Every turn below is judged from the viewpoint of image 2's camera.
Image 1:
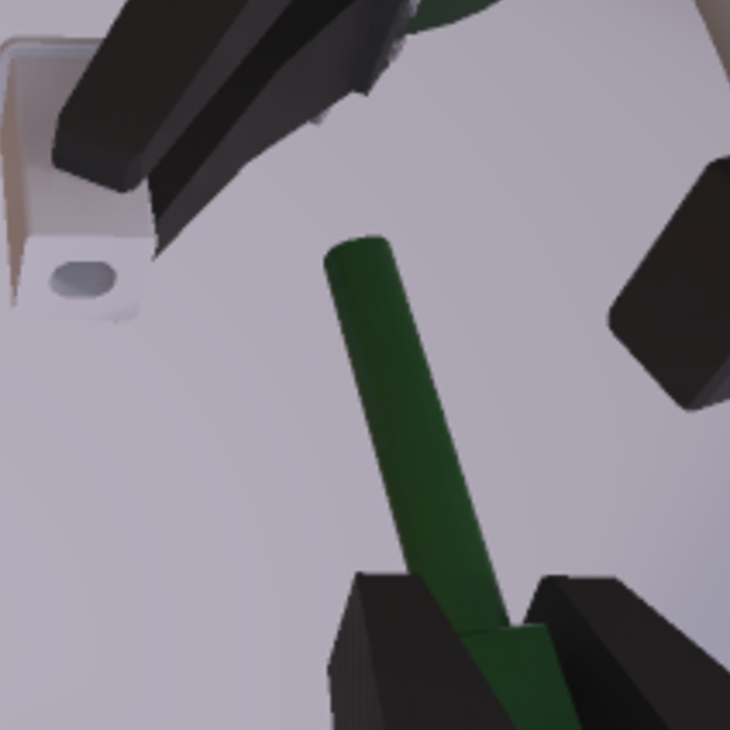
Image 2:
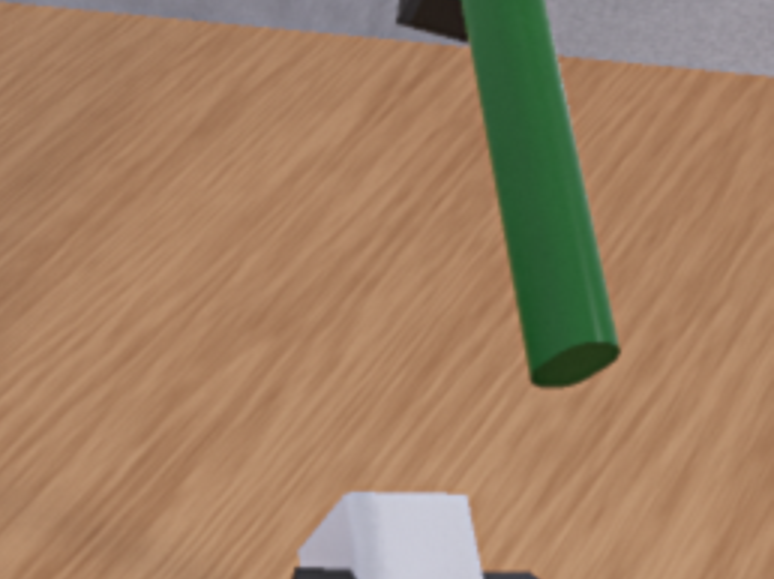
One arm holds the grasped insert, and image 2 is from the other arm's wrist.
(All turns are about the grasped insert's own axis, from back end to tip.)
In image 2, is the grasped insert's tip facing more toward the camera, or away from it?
Toward

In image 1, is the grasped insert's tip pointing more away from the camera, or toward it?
Away

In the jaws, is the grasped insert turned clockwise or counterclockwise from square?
Clockwise
